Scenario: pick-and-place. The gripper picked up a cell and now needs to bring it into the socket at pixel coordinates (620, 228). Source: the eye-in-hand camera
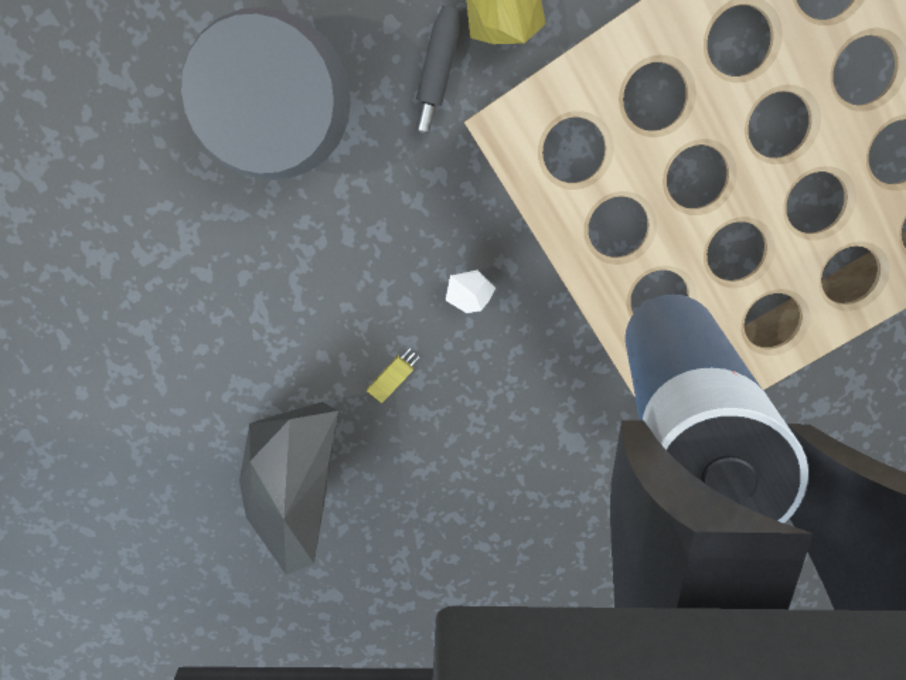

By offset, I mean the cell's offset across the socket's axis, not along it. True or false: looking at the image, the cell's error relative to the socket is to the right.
False

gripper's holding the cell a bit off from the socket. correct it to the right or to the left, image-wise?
to the right

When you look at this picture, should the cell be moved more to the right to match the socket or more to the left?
right

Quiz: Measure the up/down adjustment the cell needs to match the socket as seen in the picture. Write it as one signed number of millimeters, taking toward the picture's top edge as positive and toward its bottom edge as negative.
+11.8 mm

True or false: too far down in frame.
True

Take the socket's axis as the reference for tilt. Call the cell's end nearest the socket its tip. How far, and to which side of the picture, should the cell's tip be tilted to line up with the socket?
12° to the left

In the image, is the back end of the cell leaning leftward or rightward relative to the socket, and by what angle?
Leftward, 12°

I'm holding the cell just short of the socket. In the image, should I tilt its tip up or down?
Up

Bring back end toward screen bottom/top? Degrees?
Toward screen bottom, 2°
